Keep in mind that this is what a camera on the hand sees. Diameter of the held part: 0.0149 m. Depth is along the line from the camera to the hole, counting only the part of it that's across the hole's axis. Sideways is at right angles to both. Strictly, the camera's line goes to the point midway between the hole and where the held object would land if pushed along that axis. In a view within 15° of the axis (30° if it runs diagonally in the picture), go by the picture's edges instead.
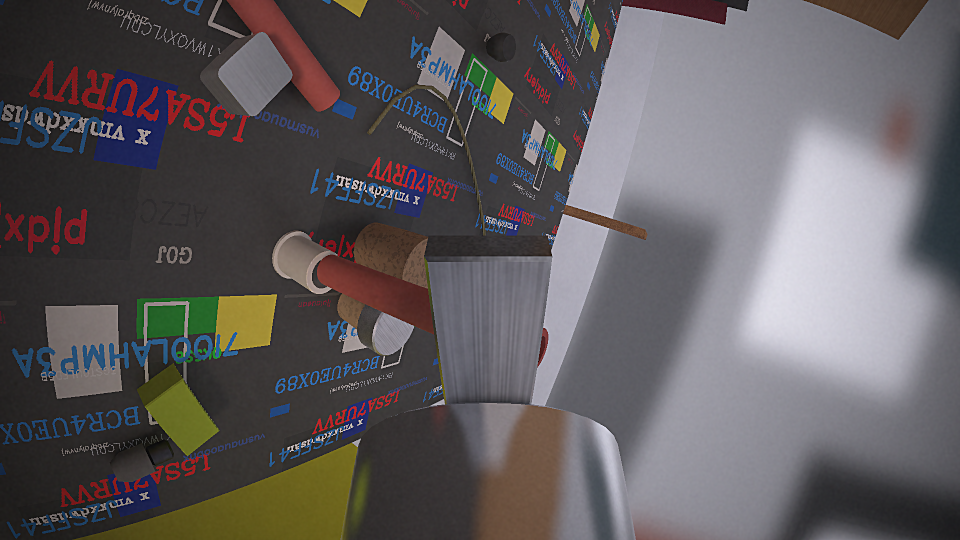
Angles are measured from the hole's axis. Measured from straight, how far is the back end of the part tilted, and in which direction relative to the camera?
5.9°, toward the camera

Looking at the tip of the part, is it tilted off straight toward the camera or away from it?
Away

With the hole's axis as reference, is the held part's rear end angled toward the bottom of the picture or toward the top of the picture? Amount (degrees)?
3.7 deg up

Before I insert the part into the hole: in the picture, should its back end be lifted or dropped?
Dropped
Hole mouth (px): (324, 273)
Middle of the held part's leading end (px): (329, 270)
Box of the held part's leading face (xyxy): [317, 254, 342, 285]
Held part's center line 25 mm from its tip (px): (363, 284)
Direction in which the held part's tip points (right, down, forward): [-0.84, -0.22, 0.50]
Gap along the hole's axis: 3 mm
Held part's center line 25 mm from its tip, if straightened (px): (365, 289)
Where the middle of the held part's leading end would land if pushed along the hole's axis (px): (326, 268)
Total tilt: 6.9 deg
